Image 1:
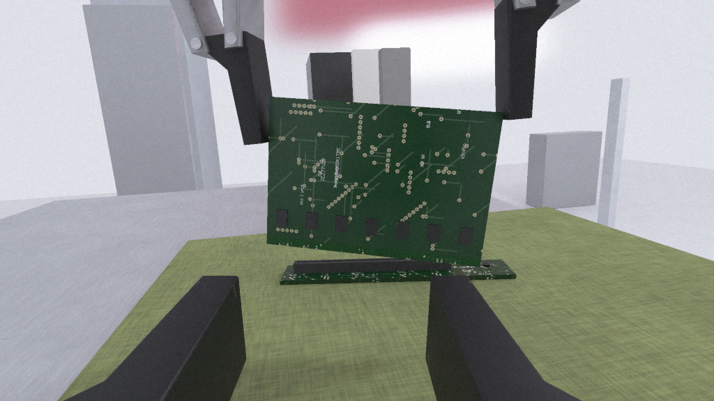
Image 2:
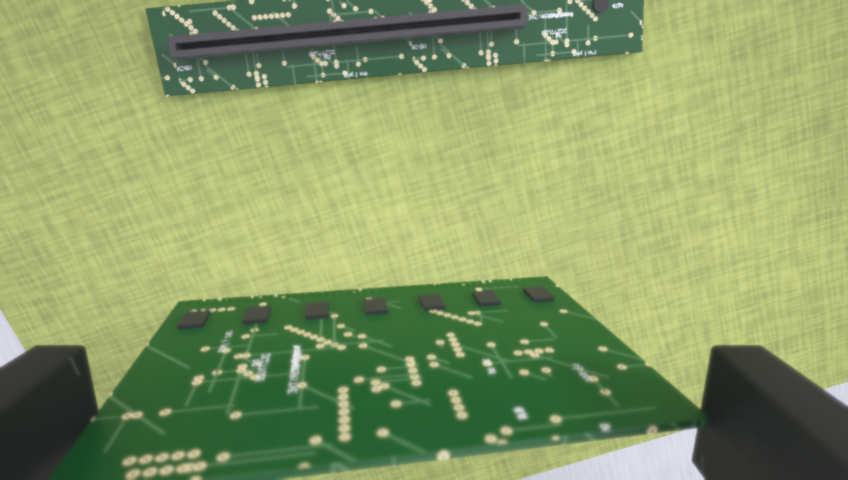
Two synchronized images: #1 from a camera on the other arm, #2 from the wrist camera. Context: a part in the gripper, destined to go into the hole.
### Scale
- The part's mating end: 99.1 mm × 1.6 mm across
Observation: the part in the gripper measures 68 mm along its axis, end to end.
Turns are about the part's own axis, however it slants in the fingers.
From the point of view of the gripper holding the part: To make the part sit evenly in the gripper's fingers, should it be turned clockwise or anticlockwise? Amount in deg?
0°
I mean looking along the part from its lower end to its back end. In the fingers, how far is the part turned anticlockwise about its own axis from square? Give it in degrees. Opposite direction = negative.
0
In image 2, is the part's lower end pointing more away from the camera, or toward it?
Away
